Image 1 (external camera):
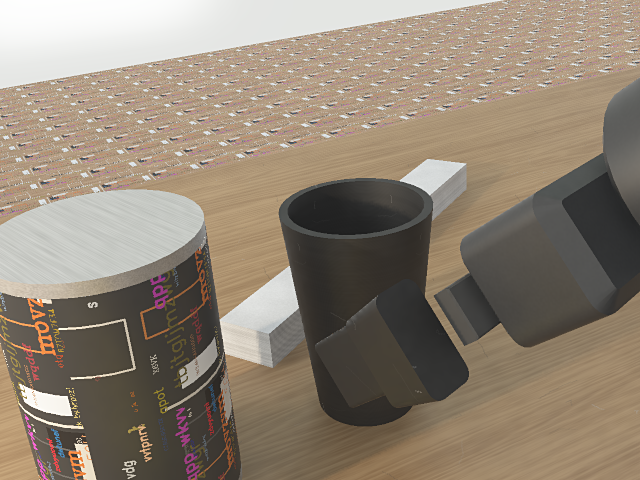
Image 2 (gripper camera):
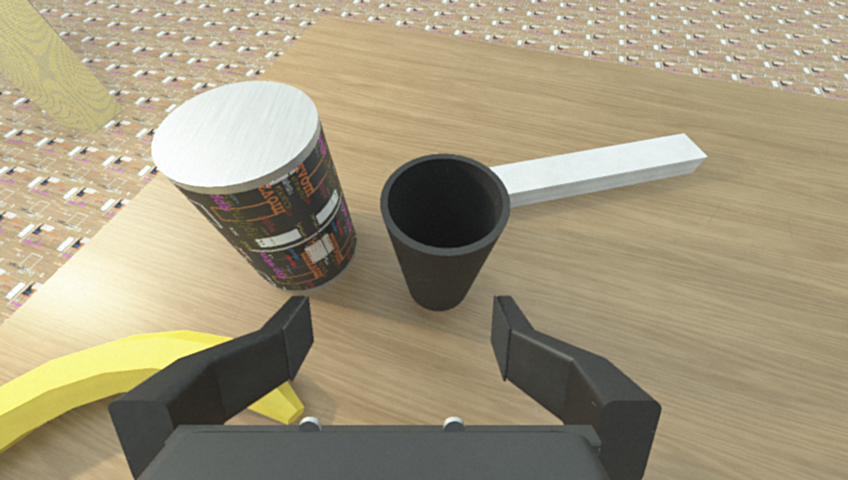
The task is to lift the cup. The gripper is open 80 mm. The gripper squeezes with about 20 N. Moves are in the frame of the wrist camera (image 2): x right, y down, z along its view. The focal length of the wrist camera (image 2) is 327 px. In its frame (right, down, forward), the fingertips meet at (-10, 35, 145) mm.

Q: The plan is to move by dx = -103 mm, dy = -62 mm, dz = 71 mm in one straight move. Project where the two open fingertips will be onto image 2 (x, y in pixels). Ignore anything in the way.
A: (193, 199) and (314, 199)

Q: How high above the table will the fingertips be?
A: 43 mm

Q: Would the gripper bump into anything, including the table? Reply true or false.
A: true
